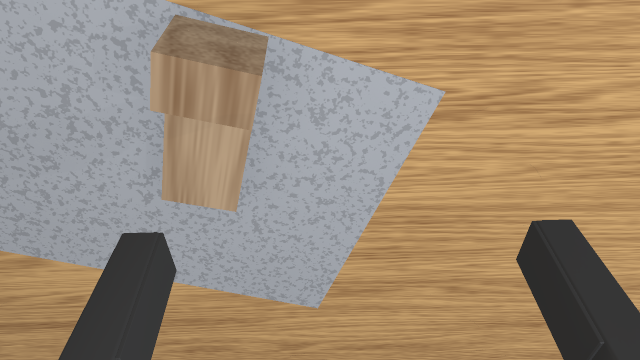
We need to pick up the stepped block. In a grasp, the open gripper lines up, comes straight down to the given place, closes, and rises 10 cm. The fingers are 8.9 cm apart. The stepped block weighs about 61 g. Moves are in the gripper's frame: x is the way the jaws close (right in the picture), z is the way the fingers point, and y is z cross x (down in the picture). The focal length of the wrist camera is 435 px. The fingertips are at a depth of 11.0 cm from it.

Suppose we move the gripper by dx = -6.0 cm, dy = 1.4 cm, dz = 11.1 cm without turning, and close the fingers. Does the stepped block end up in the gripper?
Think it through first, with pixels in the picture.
Open fingertips: (105, 92) and (295, 87)
Their height above the table: 2.2 cm
Way in: clear.
The fingers overlap it by 2.0 cm from their tips.
Width at the pads: 4.5 cm
Once gripped, the pads press on it about 5° from head-on.
Weight: about 61 g
Center of mass: (209, 112), 1.7 cm horizontally from the middle of where it's gripped
The pads can hold that.
Answer: Yes

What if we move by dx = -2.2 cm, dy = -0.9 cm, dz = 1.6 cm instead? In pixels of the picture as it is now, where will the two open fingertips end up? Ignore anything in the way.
(96, 187) and (429, 177)

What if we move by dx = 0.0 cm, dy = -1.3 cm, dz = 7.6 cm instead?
(211, 69) and (453, 62)

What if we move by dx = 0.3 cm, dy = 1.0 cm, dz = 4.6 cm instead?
(217, 169) and (472, 161)

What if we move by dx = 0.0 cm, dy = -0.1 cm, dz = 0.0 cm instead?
(169, 249) and (524, 238)
